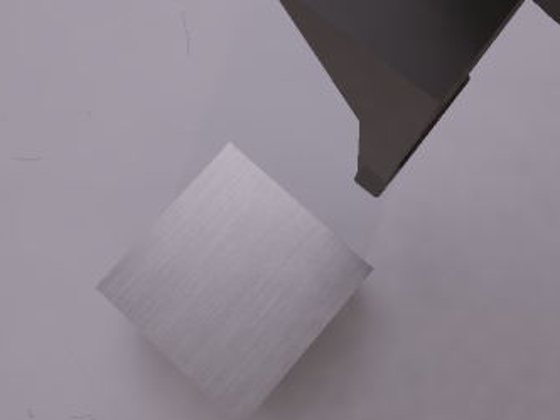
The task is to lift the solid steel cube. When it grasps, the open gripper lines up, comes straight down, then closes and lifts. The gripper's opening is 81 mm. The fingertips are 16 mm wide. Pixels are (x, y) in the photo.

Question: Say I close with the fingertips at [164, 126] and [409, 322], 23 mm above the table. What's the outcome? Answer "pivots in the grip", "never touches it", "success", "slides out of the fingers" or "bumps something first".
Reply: success
